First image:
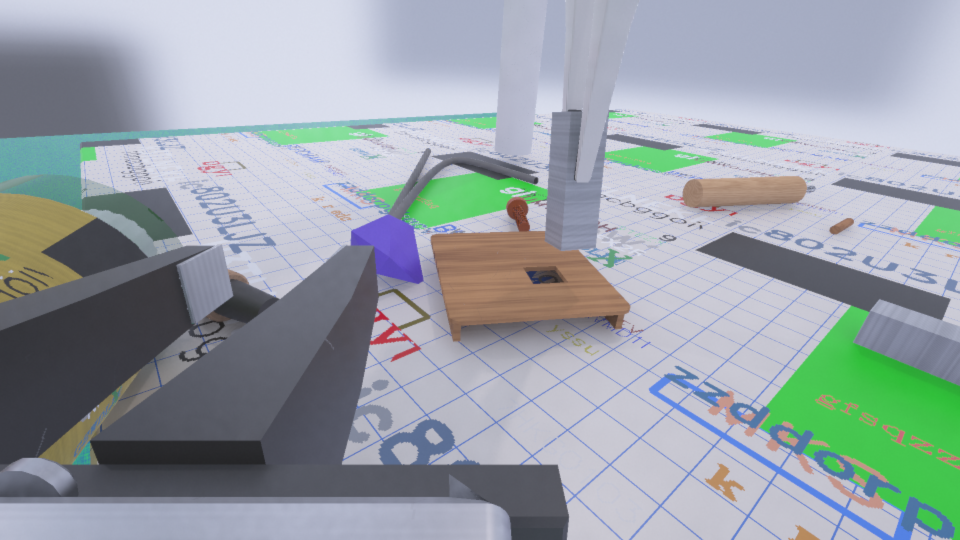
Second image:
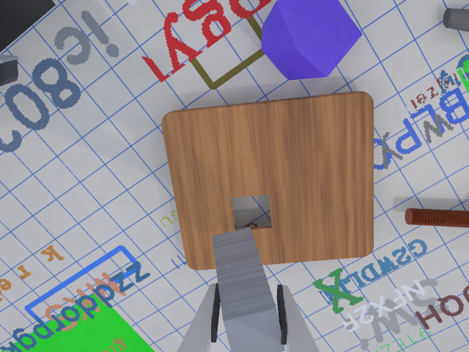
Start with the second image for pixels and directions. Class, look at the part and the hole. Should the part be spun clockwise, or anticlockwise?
clockwise
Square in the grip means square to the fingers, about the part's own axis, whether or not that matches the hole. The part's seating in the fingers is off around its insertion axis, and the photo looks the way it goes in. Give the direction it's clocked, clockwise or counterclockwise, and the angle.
counterclockwise, 12°
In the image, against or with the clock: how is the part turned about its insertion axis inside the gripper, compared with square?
against the clock
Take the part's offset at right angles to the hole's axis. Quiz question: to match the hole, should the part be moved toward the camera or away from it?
Toward it
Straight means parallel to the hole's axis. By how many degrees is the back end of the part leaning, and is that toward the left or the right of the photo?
8°, toward the right.
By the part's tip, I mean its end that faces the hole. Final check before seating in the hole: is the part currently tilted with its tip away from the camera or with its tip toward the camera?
It is tilted with its tip 2° away from the camera.
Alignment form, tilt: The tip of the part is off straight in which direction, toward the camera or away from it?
The tip is off straight by 2° away from the camera.
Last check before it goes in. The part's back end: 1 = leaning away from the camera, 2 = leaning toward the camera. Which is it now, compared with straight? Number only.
2
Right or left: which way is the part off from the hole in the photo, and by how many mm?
Left, 7 mm
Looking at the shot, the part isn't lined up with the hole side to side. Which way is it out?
Left
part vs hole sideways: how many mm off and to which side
7 mm, left
